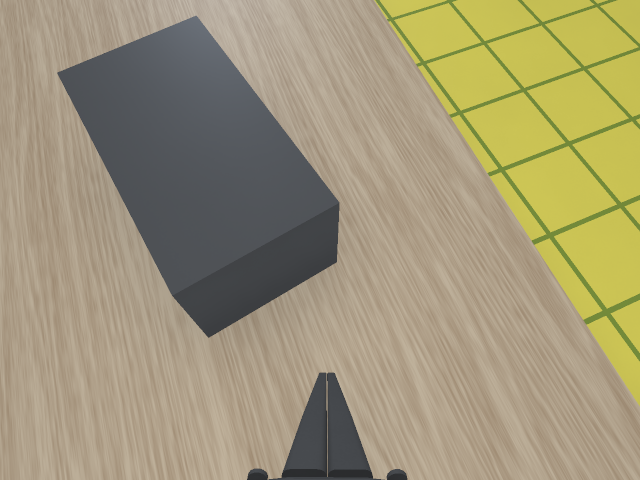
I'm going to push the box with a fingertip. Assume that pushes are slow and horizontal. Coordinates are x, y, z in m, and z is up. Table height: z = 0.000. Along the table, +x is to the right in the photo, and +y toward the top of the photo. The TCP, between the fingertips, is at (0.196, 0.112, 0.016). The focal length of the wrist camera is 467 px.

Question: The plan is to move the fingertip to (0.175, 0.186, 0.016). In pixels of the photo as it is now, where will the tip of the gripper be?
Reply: (278, 205)

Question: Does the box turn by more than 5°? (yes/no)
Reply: yes

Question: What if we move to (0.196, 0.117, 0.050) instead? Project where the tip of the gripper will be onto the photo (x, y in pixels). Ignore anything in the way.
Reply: (326, 341)
